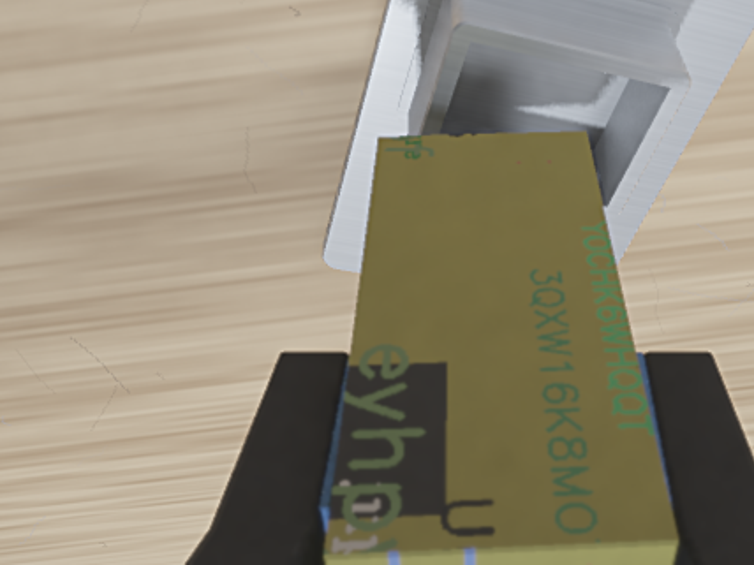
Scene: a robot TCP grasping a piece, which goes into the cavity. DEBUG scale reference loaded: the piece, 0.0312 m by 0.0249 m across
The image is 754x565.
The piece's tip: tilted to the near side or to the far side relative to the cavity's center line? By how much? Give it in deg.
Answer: Far side, 4°
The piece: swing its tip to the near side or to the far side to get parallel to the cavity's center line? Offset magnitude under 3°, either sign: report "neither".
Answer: Near side
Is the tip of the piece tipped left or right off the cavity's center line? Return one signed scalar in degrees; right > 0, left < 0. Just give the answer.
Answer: 1
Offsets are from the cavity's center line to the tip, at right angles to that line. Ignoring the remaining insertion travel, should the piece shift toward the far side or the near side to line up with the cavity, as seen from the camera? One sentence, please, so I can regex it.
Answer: It should shift toward the near side.
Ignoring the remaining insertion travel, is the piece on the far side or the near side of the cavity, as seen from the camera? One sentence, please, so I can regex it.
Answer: It is on the far side.
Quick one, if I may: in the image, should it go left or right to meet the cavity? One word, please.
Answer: right
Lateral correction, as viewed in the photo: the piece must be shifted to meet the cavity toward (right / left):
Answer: Right
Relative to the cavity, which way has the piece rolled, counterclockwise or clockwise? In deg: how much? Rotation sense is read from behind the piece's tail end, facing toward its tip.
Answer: Counterclockwise, 17°
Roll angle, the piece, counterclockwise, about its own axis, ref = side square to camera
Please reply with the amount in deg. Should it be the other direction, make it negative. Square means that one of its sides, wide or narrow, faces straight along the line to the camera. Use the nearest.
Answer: -1
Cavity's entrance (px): (544, 131)
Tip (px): (483, 196)
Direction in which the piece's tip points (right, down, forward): [-0.04, -0.58, 0.81]
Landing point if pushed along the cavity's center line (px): (480, 151)
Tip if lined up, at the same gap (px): (552, 176)
